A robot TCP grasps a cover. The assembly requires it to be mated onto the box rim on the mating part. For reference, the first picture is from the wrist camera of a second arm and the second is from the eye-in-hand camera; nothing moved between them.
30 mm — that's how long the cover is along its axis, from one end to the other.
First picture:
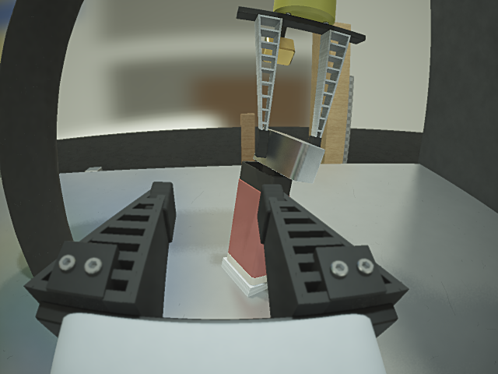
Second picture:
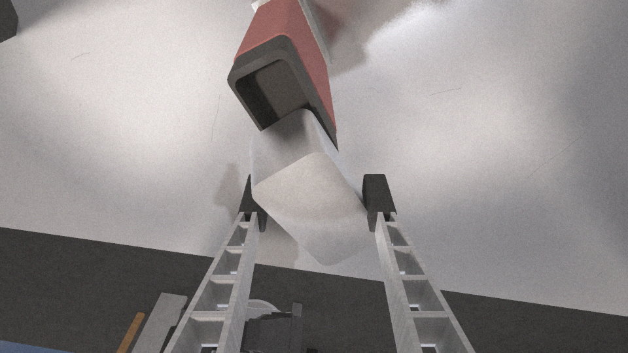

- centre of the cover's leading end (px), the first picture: (282, 170)
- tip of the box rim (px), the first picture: (266, 168)
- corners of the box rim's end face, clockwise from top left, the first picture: (240, 160), (261, 161), (294, 176), (272, 177)
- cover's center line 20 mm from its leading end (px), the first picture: (289, 149)
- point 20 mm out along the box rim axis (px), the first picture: (270, 148)
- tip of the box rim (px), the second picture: (287, 120)
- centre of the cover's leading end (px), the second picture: (310, 169)
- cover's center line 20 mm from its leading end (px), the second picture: (319, 199)
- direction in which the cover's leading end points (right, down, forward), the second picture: [-0.18, -0.62, 0.77]
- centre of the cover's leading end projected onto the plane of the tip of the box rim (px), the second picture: (310, 162)
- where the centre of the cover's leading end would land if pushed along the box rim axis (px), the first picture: (280, 176)

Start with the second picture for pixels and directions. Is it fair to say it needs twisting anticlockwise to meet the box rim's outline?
No

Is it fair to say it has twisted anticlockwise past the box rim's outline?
Yes

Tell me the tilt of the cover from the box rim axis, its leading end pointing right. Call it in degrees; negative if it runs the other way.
-9

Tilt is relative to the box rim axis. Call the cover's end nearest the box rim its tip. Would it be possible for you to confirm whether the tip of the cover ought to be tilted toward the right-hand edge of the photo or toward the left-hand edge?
It ought to be tilted toward the right-hand edge.

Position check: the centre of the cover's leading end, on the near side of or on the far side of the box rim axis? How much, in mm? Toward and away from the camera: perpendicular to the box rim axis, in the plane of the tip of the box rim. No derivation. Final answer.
21.8 mm to the far side

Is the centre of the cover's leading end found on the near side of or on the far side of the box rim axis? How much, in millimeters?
21.8 mm to the far side

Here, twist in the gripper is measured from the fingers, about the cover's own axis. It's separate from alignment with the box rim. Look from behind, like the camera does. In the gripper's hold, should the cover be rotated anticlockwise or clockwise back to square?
It should be rotated clockwise by 29 degrees.

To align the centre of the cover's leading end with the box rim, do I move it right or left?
left

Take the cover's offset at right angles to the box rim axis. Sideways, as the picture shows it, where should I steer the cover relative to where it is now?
Further left

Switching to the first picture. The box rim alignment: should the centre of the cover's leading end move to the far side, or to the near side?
far side

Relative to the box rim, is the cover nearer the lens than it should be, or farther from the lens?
Nearer
